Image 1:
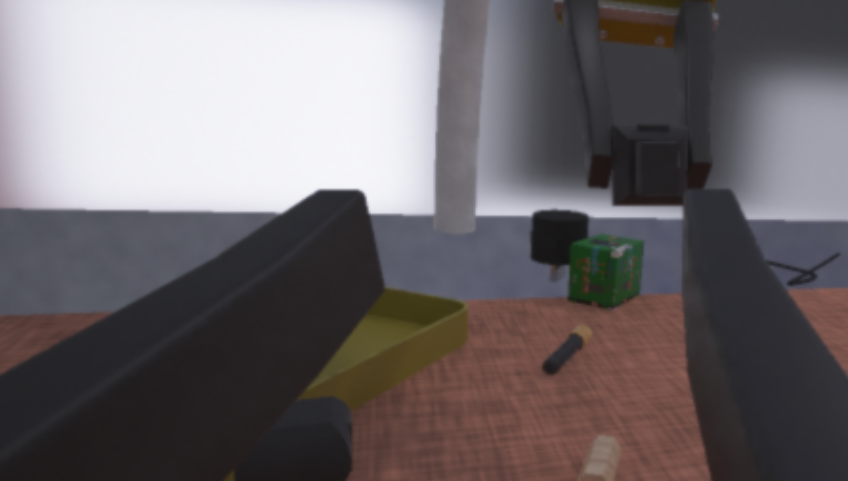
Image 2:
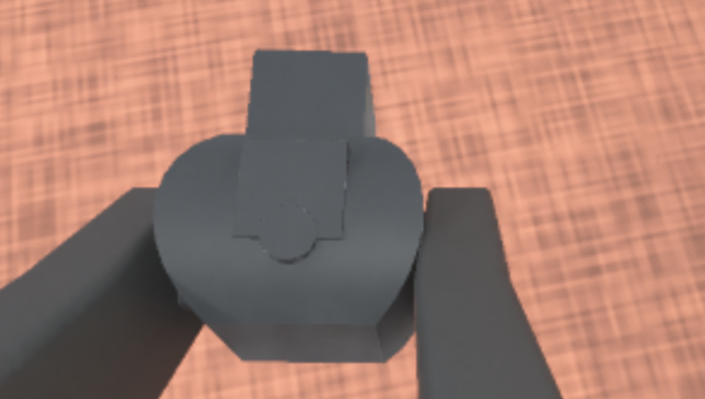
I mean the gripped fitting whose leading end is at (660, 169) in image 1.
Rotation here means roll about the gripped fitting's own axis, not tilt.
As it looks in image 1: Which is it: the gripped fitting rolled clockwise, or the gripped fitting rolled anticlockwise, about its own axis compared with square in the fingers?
Anticlockwise

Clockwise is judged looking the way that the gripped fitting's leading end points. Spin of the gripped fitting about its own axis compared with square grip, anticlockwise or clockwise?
Clockwise

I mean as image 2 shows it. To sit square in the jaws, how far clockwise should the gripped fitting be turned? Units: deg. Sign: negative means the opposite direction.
-3
